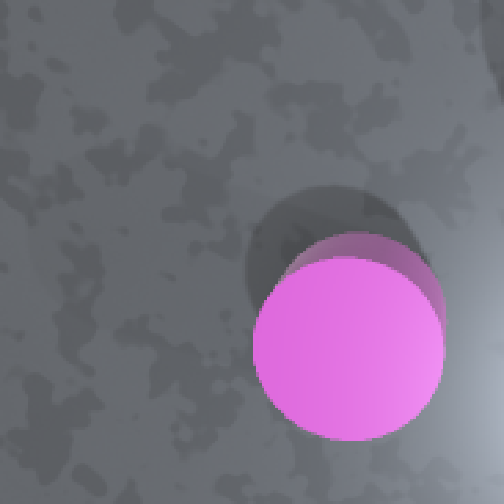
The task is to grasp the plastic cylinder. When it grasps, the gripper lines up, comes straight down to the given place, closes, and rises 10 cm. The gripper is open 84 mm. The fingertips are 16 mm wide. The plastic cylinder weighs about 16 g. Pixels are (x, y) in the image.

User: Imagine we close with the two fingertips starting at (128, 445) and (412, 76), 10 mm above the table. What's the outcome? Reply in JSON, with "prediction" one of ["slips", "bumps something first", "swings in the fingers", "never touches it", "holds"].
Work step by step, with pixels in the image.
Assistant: Way in: clear.
The fingers overlap it by 12 mm from their tips.
They meet a corner or a slope.
That's too steep for friction to hold.
Answer: {"prediction": "slips"}
